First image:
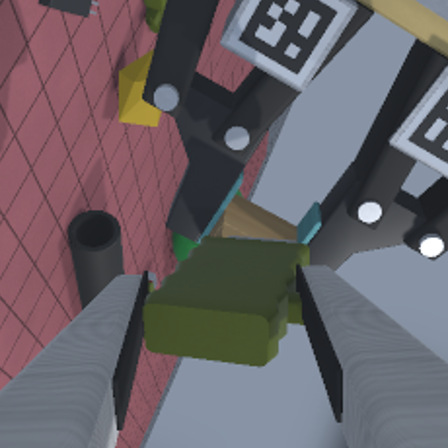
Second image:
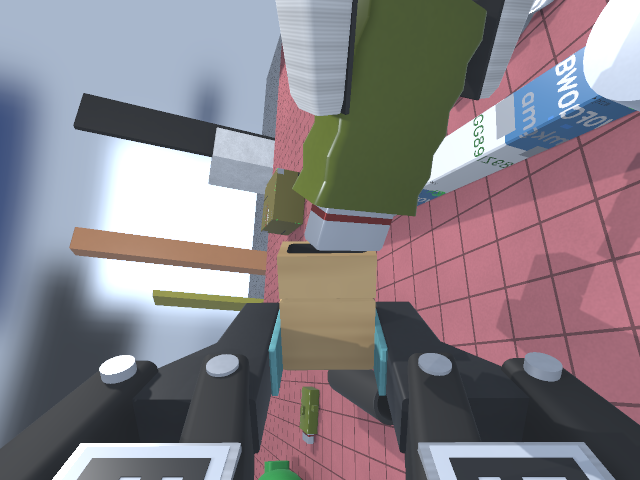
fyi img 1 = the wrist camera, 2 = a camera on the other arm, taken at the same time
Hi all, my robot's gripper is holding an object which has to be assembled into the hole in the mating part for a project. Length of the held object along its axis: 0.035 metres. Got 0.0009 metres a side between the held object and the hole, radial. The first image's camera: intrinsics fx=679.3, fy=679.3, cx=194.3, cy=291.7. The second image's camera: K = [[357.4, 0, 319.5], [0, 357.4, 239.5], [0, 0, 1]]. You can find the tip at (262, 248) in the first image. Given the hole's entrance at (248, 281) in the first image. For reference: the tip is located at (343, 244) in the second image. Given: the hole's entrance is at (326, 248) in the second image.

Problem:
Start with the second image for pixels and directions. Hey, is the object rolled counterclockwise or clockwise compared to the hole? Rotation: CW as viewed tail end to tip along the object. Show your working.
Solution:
Across its tip, its midline runs from (310, 244) to (372, 245)
Matched to the hole, that would run from (306, 235) to (380, 254)
So it's rolled about 32° counterclockwise
Answer: Counterclockwise
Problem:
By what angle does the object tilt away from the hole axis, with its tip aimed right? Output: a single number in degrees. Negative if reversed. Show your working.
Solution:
Tip at (343, 244)
30 mm back along its center line: (409, 35)
If it were straight, that would be at (343, 30)
The difference has a component of 64.1 px right
At about 7.67 px/mm, that's 64.1 / 7.67 = 8.4 mm
Its tail end leans asin(8.4 / 30) = 16° that way, so its tip points left
Answer: -16
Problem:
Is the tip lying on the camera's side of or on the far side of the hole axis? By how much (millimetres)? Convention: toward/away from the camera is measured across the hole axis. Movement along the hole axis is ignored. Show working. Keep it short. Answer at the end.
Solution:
The second image: tip at (343, 244), hole at (326, 248)
The first image: tip at (262, 248), hole at (248, 281)
Let g be the gap along the axis, d the offset away from the second image's camera, and s the offset to the right in the second image
s ≈ 2.9 mm
In the second image it looks 0.5 mm out along the axis: 0.95 g + 0.31 d - 0.01 s = 0.5
In the first image it looks -6.1 mm out along the axis: 0.56 g + 0.72 d - 0.4 s = -6.1
Solving: g = 3.7 mm, d = -9.8 mm
Answer: 9.8 mm to the camera's side
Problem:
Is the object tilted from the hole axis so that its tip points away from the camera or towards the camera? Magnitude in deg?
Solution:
3° away
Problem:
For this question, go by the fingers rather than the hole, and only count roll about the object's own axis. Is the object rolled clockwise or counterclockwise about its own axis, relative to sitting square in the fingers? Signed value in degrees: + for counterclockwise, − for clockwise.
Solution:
-2
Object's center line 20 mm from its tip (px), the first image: (233, 291)
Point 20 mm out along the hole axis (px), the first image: (244, 347)
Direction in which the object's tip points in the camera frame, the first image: [0.31, -0.39, 0.87]
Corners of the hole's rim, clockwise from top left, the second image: (289, 243), (364, 242), (367, 252), (285, 253)
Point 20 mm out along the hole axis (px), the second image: (325, 136)
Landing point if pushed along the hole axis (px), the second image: (343, 266)
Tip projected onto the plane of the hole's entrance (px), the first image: (263, 238)
